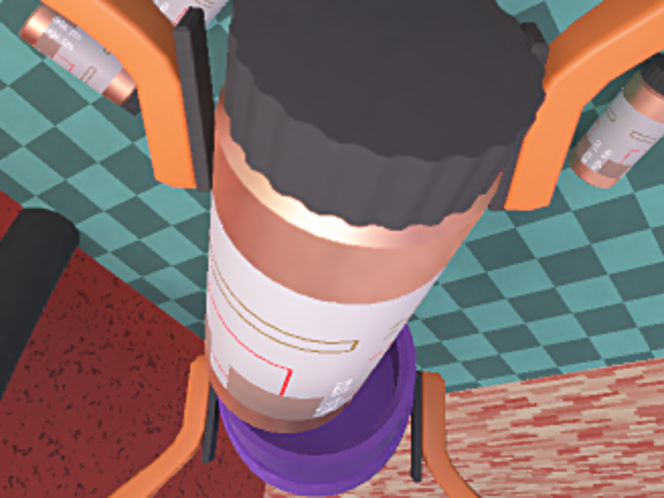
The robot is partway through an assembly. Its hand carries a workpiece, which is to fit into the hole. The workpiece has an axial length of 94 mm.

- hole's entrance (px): (315, 353)
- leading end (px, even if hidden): (285, 349)
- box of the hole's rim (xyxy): [231, 277, 400, 445]
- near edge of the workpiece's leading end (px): (288, 425)
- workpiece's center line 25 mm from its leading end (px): (300, 303)
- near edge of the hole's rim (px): (323, 444)
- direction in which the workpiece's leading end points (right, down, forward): [-0.17, 0.63, 0.76]
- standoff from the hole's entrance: 4.1 mm
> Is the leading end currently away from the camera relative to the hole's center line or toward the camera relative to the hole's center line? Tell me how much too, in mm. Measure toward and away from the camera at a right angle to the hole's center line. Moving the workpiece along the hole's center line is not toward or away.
0.1 mm toward
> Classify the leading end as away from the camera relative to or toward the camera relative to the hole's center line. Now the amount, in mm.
0.1 mm toward
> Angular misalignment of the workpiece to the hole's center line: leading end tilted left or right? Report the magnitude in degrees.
10° left
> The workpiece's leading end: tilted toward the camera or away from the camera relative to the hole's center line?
away
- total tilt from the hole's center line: 10°
